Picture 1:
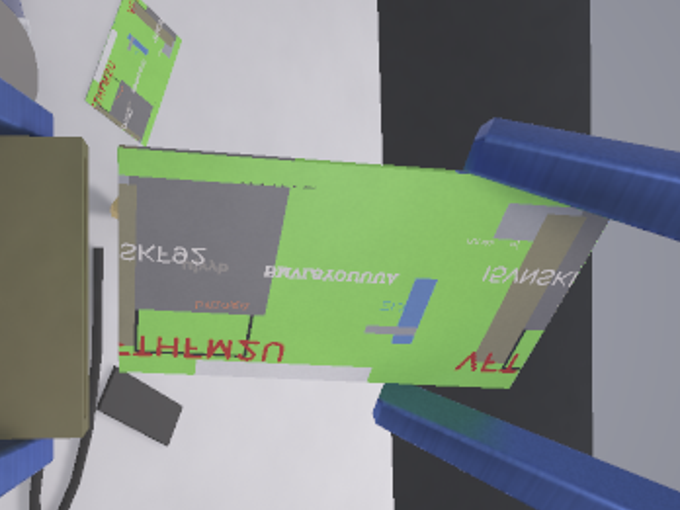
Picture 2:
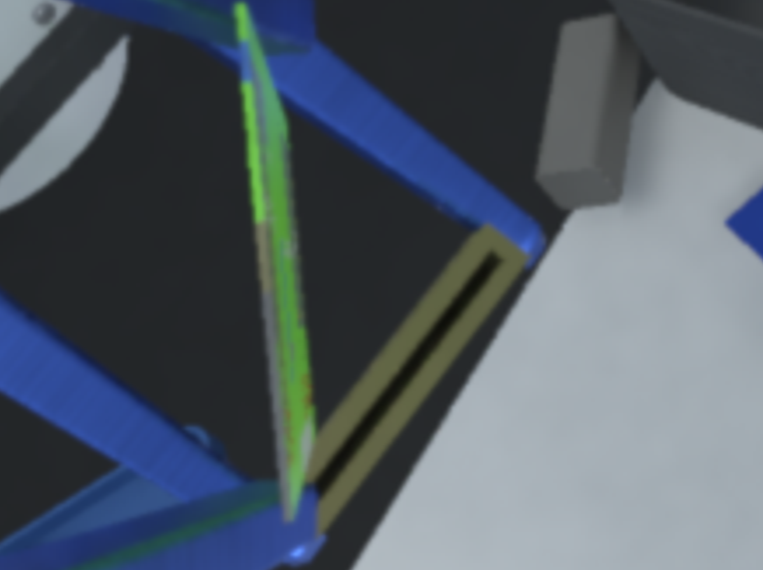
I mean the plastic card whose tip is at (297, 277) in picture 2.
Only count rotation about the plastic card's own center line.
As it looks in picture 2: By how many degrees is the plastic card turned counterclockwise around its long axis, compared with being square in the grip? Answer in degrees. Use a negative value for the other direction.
+5
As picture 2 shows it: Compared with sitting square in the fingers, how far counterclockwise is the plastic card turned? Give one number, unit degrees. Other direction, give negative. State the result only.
+5
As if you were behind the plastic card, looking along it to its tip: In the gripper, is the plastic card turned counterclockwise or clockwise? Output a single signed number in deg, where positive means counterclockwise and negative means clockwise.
+5
